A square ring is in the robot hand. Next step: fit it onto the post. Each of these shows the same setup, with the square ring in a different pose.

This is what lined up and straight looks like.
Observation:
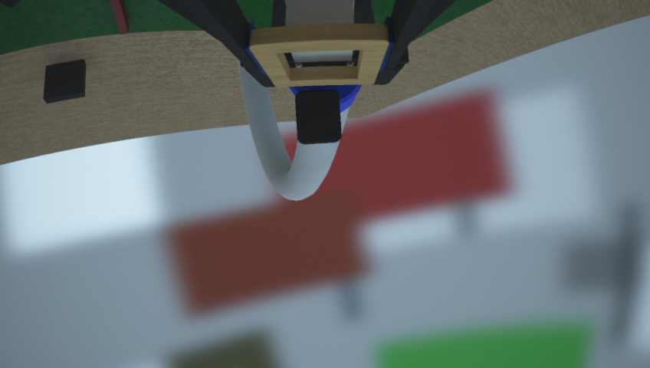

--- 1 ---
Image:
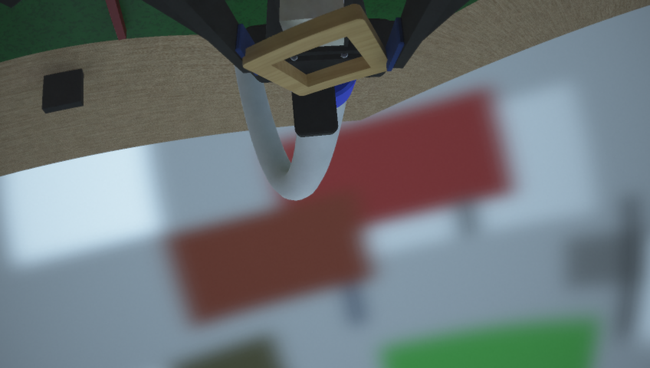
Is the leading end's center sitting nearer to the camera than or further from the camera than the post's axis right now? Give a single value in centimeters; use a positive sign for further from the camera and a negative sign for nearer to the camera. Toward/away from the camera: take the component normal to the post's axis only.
-0.31
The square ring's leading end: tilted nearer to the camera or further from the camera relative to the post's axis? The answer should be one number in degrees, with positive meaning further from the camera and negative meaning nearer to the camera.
3

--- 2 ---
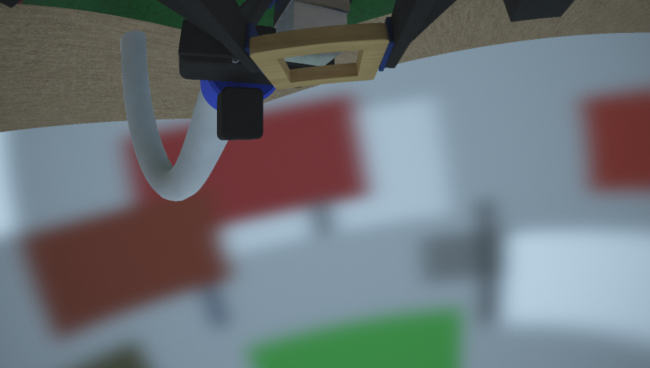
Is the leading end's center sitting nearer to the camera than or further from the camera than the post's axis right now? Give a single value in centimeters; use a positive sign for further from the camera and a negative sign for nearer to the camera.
-1.24
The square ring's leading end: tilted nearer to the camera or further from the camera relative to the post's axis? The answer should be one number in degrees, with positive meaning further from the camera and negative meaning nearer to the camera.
-2

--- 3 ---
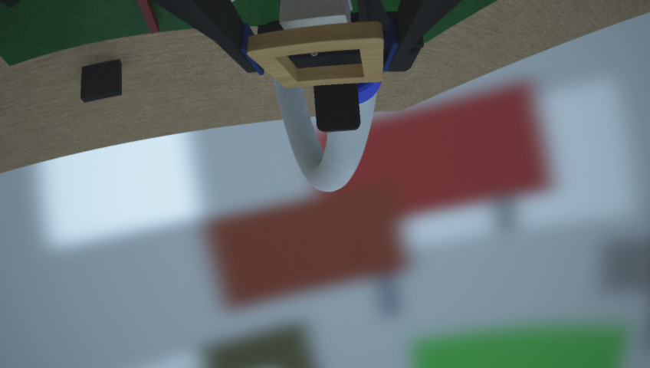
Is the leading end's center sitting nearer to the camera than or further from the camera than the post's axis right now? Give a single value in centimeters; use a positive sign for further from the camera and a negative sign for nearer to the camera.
-0.04
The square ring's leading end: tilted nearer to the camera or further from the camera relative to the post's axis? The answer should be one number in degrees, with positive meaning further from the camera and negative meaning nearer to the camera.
0
